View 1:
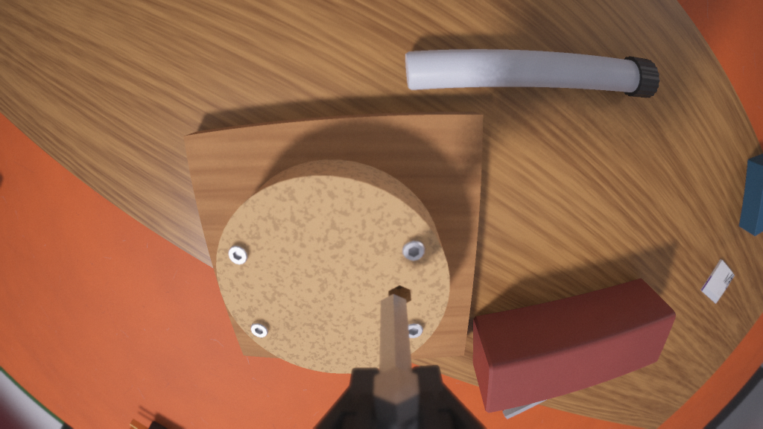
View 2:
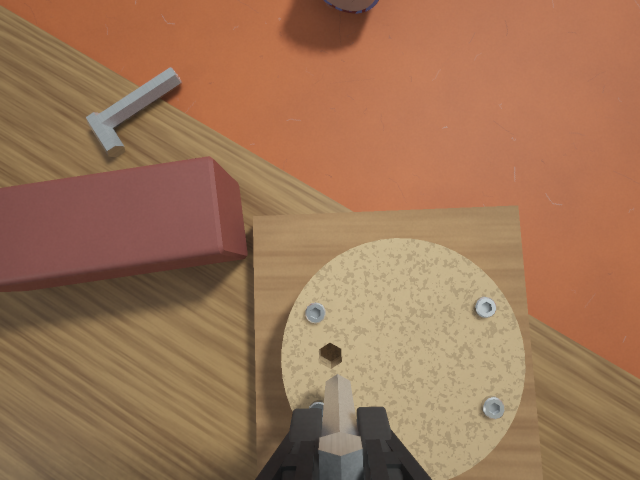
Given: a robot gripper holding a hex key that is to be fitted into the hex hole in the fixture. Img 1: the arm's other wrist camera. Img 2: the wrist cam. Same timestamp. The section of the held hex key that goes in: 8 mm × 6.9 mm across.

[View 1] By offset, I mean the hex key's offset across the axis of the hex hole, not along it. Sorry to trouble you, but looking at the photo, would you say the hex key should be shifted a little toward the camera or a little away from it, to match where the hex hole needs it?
away
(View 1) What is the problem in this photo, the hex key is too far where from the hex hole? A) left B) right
A
